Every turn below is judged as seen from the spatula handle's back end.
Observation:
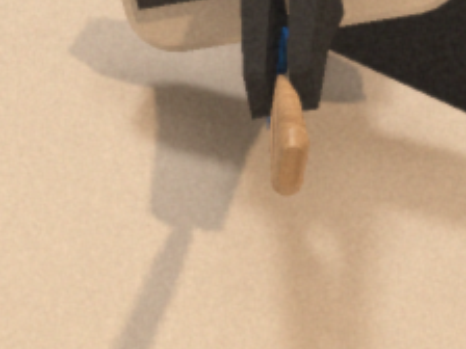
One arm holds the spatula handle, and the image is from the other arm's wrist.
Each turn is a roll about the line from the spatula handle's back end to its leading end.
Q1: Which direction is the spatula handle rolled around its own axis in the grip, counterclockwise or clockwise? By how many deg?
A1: 20 degrees counterclockwise

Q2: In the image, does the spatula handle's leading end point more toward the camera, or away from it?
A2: toward
